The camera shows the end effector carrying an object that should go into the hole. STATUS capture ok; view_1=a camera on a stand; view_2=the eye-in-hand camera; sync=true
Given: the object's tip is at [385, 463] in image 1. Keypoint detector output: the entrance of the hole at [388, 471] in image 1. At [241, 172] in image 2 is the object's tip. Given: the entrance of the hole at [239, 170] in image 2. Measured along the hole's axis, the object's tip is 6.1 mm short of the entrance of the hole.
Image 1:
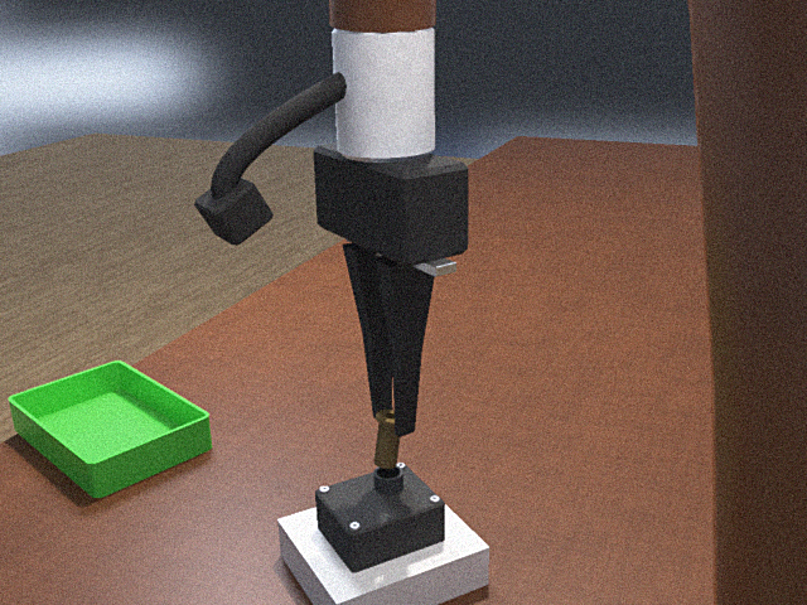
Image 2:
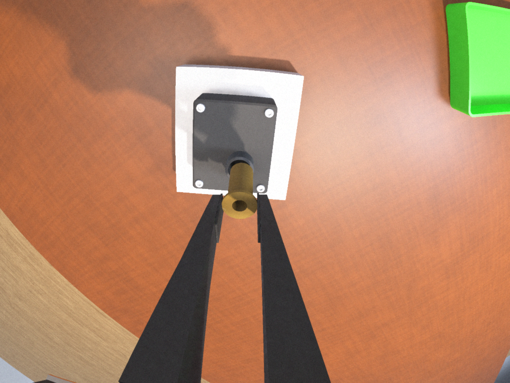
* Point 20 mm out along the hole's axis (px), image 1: [387, 444]
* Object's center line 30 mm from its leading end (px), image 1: [390, 420]
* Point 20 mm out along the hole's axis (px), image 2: [238, 183]
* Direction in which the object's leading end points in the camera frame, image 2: [0.00, -0.62, 0.78]
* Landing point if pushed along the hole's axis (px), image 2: [242, 168]
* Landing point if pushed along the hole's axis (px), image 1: [385, 471]
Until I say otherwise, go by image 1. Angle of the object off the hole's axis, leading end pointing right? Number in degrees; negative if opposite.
-8
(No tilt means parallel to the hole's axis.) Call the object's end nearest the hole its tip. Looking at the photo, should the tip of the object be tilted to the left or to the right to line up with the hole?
To the right.
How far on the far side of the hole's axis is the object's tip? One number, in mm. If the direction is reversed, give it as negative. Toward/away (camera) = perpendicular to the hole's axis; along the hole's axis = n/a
1
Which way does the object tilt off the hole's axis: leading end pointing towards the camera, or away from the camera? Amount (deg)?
Towards, 5 degrees
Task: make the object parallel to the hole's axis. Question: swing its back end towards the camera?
Yes
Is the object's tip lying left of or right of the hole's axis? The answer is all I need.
Left
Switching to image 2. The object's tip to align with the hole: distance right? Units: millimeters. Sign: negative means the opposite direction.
-2
